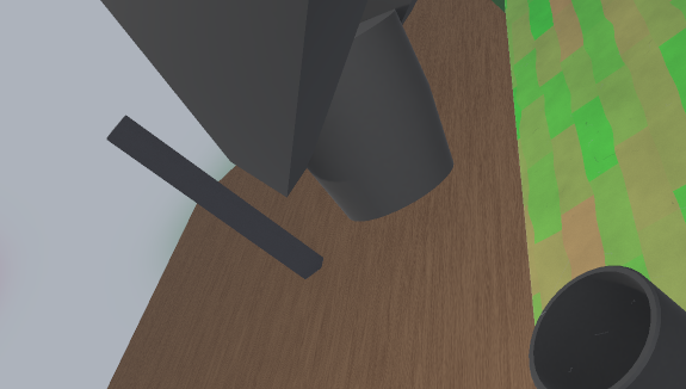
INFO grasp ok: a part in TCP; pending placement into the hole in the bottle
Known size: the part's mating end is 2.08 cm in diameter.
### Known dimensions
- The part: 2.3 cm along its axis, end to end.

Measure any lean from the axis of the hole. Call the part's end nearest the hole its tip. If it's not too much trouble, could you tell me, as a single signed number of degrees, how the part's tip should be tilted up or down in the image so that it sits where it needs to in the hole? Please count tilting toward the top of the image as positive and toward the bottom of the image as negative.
+22°
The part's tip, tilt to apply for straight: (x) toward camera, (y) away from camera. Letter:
y
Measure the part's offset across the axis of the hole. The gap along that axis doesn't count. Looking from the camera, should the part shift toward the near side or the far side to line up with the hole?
Near side
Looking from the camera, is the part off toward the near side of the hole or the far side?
Far side
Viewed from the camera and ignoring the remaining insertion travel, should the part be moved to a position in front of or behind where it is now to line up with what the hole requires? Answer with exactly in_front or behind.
in_front
